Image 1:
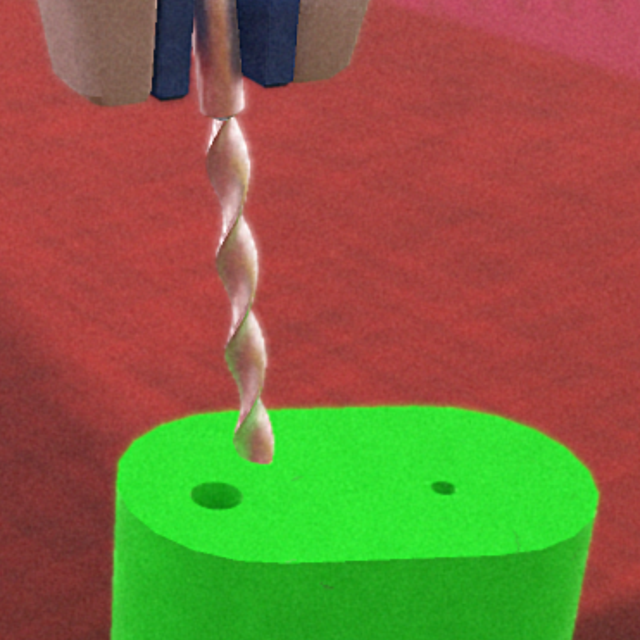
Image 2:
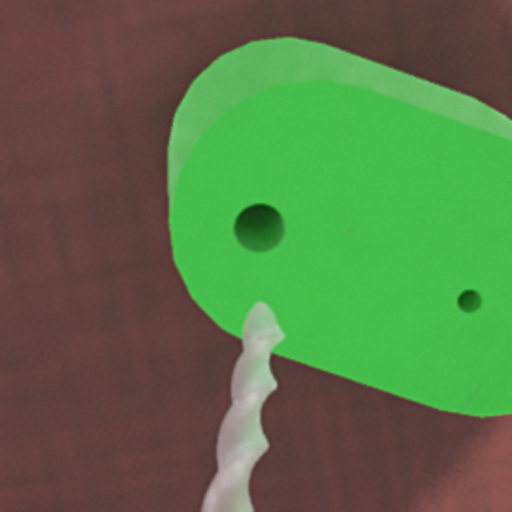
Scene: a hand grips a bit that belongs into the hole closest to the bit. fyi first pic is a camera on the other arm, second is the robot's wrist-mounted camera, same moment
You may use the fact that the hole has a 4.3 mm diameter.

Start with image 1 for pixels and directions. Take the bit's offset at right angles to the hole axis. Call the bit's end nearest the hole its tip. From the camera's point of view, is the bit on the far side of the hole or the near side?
The near side

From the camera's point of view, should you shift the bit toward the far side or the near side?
The far side

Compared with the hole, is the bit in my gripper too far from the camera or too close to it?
It's too close to the camera.

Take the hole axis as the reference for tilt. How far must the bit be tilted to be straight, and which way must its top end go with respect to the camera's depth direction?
6.0 degrees, top end away from the camera

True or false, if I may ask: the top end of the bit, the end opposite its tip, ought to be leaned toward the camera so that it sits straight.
False

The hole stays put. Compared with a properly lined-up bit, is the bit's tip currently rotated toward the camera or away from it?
The tip is rotated 6.0° away from the camera.

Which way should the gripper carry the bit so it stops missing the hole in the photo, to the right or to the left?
It should carry it to the left.

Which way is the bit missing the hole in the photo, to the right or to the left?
It's missing it to the right.

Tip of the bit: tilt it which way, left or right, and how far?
8.0° to the left

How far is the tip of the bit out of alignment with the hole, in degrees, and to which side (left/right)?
8.0 degrees, right

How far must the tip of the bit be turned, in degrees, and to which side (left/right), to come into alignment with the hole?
8.0 degrees, left
